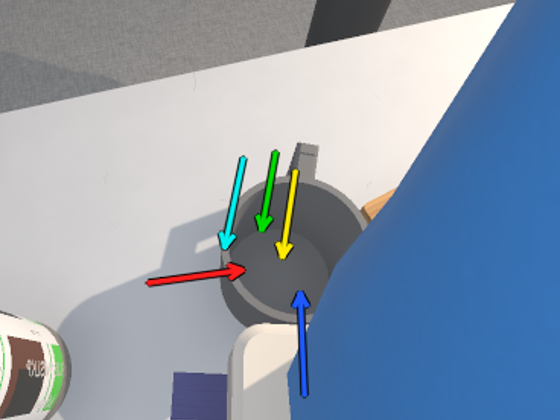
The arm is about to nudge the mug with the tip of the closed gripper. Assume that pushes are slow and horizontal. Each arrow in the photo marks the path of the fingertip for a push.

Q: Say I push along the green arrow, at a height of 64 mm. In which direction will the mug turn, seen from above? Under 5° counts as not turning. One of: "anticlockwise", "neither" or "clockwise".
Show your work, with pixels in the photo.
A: The push goes from [275, 152] to [261, 229].
In the photo, it goes mostly down.
The center of mass is at [285, 256]. Projected to the push's height, it's at [294, 240].
The push's line passes left of the center of mass.
Pushing down, left of the center of mass, turns it counterclockwise.
Answer: anticlockwise
